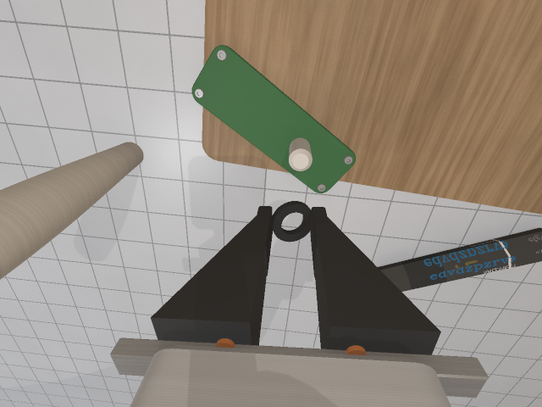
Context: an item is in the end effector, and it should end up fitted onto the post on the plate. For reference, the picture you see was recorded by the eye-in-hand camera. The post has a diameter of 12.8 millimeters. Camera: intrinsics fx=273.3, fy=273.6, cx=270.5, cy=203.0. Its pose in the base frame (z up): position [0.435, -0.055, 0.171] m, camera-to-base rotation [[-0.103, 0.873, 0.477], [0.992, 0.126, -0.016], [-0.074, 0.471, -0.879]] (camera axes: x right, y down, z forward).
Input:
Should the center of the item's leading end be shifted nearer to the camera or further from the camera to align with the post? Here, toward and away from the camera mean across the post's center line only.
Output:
Nearer

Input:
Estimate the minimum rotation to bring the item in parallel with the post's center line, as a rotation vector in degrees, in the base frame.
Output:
[19, 2, 0]

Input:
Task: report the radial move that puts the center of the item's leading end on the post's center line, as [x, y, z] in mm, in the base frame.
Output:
[-29.3, 0.8, 0.0]

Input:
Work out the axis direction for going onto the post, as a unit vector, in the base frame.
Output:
[0.00, 0.00, -1.00]

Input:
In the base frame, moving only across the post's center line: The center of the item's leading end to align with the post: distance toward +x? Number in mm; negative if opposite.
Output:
-29.3

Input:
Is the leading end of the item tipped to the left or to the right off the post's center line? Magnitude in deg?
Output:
19° left

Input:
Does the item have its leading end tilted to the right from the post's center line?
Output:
No

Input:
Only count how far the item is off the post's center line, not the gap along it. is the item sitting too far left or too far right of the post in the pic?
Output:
too far left

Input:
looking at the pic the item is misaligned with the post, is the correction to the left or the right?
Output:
to the right
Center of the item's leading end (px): [291, 219]
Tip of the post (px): [300, 161]
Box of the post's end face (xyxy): [292, 153, 308, 169]
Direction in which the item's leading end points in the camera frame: [-0.25, -0.46, 0.85]
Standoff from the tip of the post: 12.9 mm
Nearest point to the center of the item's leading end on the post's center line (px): [301, 170]
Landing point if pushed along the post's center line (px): [291, 208]
